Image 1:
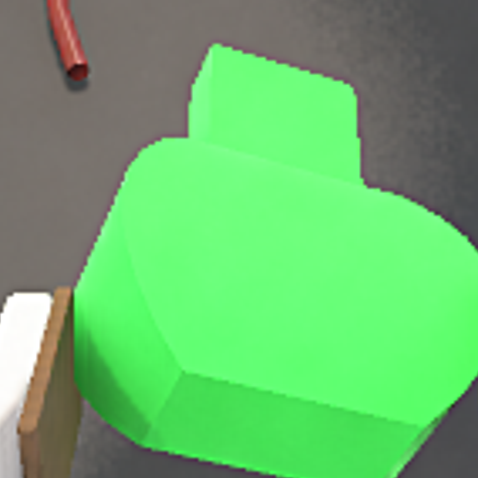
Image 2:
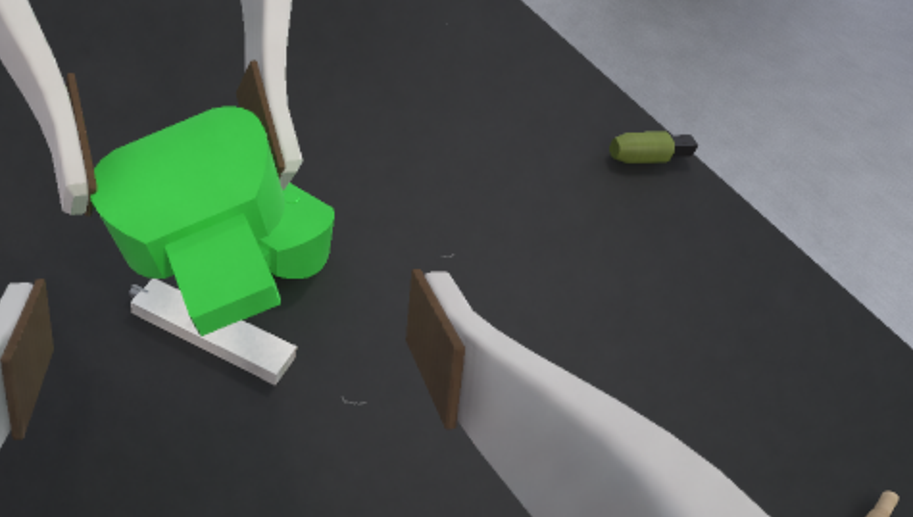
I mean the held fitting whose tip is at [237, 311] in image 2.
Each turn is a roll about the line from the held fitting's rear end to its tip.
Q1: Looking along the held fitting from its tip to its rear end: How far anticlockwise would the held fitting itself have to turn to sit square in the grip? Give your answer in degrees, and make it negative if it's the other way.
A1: -22.4
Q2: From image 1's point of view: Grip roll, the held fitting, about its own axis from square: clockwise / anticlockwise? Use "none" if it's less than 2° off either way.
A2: clockwise
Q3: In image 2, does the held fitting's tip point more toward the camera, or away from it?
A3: toward
